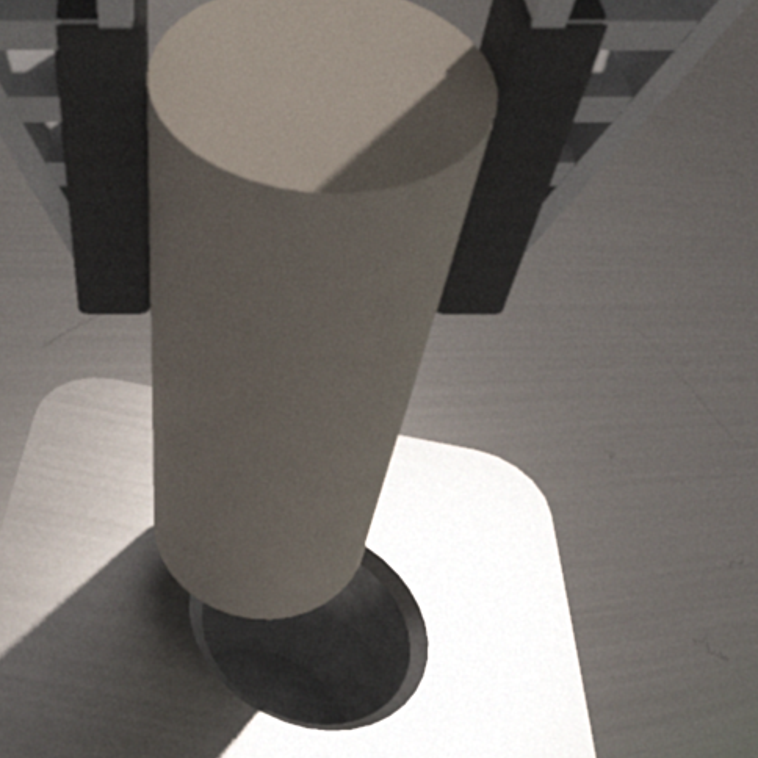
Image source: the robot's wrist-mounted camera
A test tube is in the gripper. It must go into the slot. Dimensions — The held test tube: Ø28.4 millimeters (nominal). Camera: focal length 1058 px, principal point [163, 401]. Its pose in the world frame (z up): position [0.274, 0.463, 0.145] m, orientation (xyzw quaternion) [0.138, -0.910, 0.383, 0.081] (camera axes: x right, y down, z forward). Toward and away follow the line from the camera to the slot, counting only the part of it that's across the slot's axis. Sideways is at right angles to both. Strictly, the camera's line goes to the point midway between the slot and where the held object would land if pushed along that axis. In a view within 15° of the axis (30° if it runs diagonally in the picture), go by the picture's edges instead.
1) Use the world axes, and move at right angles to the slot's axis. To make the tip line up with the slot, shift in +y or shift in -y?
+y

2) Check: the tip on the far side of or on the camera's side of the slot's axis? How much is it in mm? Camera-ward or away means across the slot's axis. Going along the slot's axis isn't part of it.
4.3 mm to the far side

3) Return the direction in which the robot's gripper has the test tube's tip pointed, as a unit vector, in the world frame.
[-0.23, -0.16, -0.96]

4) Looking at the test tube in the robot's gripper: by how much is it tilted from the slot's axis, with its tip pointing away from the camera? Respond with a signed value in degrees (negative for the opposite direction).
+10

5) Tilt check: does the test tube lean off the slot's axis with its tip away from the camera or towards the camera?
away

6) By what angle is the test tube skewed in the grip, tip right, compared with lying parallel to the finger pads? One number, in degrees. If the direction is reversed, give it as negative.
0

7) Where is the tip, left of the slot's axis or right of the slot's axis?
left

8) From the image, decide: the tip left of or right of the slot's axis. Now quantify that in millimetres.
10.9 mm left

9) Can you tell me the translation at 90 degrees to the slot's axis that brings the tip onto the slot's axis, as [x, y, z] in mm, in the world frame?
[-9.8, 6.3, 1.0]

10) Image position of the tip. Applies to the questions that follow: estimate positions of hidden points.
[259, 525]

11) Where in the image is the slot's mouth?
[310, 618]

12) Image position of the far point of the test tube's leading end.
[288, 453]

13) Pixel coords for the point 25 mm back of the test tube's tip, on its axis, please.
[274, 413]

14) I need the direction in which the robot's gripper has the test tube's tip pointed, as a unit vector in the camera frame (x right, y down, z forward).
[0.00, 0.61, 0.79]

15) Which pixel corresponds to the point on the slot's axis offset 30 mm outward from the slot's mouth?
[375, 475]

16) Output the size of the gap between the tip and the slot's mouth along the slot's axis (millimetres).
8.7

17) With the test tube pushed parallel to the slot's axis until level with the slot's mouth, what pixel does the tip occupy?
[245, 563]

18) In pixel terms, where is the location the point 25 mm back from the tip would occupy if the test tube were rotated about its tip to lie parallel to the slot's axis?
[305, 395]

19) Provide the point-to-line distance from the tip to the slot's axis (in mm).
11.7
